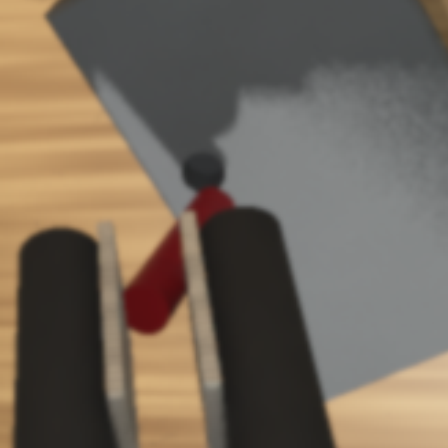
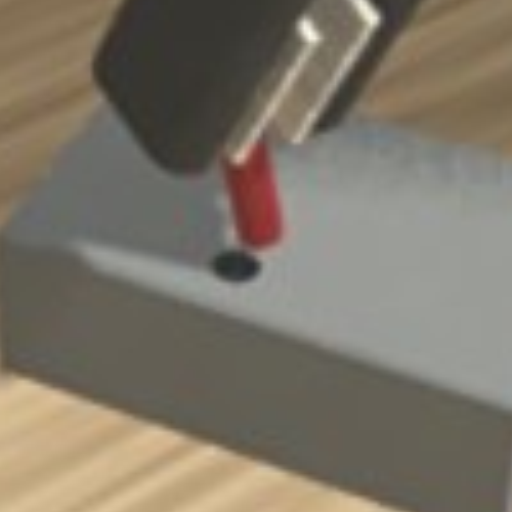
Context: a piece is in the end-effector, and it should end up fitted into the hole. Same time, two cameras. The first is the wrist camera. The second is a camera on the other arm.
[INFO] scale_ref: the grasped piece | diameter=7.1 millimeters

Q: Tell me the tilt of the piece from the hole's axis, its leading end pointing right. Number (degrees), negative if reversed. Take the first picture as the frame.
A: 11.4
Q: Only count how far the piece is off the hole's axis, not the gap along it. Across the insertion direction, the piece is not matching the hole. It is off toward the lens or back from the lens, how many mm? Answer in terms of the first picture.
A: Back from the lens, 2.2 mm.
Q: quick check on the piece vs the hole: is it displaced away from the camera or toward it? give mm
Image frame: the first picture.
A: away from the camera, 2.2 mm
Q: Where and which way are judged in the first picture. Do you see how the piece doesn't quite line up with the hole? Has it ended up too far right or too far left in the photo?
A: It's ended up too far right.
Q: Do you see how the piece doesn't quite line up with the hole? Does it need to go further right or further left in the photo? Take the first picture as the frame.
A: It needs to go further left.
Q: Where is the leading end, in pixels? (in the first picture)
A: (214, 208)
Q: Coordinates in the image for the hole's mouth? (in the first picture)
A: (203, 173)
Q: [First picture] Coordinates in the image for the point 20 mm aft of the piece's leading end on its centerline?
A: (176, 262)
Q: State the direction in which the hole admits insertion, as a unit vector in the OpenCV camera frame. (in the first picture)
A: [0.18, -0.31, 0.93]
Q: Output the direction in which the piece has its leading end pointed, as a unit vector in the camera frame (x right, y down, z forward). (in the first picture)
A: [0.37, -0.27, 0.89]
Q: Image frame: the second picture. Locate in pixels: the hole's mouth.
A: (235, 266)
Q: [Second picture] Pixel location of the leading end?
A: (260, 232)
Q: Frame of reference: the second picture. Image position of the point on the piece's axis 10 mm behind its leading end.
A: (250, 183)
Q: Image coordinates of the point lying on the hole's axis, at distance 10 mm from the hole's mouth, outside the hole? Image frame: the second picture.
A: (237, 214)
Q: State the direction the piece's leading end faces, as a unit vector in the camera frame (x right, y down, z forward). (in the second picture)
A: [0.15, 0.66, 0.74]
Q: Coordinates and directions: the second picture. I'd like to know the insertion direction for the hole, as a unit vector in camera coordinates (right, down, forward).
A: [-0.03, 0.73, 0.68]
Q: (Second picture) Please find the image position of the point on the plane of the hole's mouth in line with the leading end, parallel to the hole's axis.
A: (259, 271)
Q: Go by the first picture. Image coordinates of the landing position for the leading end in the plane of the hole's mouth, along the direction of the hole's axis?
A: (217, 188)
